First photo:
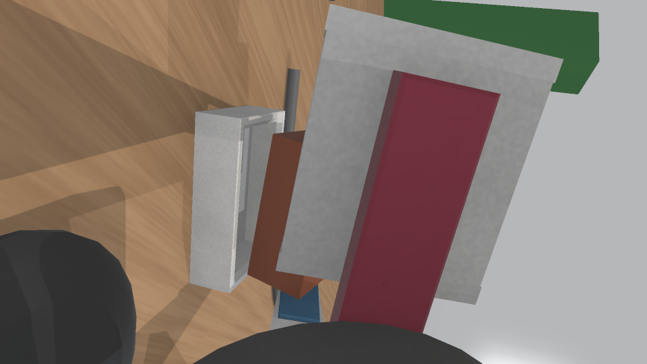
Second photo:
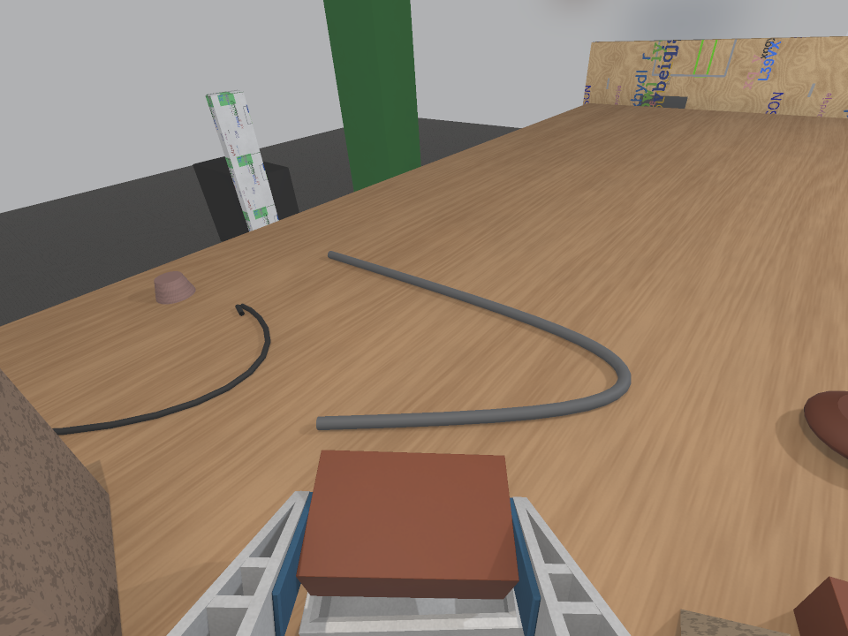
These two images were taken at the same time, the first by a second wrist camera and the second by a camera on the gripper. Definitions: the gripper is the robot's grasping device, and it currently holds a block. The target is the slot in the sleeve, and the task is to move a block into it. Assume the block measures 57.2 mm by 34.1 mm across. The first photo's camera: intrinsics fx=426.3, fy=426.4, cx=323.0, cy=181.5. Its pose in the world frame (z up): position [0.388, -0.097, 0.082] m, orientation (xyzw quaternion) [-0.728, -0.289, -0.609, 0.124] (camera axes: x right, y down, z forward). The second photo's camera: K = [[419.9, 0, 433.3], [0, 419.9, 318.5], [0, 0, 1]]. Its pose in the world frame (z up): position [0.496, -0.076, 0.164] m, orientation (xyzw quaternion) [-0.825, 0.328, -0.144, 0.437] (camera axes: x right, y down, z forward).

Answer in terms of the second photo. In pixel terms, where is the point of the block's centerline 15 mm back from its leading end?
(410, 520)
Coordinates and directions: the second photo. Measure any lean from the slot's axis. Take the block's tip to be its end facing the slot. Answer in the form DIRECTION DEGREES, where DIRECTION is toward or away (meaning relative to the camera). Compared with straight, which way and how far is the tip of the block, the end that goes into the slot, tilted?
away 12
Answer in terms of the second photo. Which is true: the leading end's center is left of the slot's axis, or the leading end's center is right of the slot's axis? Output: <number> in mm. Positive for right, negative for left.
-0.5
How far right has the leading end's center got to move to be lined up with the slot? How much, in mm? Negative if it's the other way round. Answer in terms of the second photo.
0.5
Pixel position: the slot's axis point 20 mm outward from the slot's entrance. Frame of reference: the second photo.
(409, 520)
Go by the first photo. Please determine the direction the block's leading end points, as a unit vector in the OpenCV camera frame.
[-0.87, -0.31, 0.38]
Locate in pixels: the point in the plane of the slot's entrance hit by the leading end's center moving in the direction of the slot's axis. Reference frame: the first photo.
(260, 194)
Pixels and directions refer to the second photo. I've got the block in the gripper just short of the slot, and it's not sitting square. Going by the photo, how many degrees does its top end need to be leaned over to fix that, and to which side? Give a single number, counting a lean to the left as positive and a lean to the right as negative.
4°
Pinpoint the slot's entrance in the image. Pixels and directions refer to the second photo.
(414, 552)
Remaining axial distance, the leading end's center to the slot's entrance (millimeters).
10.2 mm
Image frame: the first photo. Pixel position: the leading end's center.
(283, 198)
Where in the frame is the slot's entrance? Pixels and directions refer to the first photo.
(259, 195)
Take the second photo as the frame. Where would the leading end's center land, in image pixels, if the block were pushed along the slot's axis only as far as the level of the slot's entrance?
(412, 551)
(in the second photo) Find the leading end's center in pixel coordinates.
(410, 535)
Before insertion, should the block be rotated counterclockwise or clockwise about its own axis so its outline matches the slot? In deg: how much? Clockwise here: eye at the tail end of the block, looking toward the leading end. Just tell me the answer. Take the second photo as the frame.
1 degree counterclockwise
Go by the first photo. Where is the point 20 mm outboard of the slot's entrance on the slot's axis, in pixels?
(305, 204)
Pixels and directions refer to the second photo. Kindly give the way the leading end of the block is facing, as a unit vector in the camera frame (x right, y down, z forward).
[-0.05, 0.69, 0.73]
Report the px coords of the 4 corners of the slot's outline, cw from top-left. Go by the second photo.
(338, 505), (494, 500), (509, 609), (317, 614)
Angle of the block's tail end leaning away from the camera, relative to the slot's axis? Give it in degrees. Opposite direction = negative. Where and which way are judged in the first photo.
-9
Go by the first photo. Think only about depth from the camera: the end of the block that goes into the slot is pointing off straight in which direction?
Away from the camera
